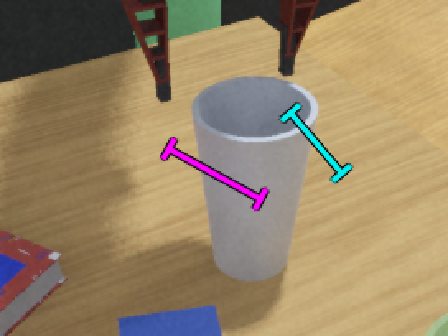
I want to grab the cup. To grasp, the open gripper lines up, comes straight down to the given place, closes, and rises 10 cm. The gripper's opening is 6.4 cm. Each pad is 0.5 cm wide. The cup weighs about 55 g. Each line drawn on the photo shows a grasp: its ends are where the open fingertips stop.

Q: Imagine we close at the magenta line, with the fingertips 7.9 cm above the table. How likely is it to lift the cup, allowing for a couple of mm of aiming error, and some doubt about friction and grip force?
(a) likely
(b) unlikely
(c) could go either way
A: b
